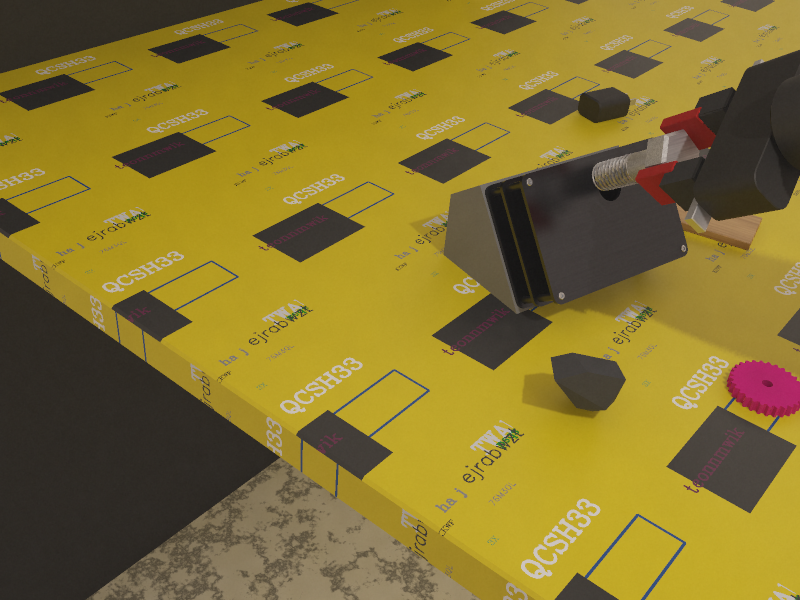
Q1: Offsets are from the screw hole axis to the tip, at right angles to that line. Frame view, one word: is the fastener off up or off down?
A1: up
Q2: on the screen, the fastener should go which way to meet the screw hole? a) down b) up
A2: a
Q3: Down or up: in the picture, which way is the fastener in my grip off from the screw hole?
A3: up
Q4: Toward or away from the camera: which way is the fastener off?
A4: Toward the camera
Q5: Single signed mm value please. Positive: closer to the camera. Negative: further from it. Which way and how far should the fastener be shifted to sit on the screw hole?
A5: -5.3
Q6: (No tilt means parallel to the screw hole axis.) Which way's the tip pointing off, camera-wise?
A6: Toward the camera.
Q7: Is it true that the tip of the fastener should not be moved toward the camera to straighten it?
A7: Yes
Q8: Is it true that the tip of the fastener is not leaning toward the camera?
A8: No
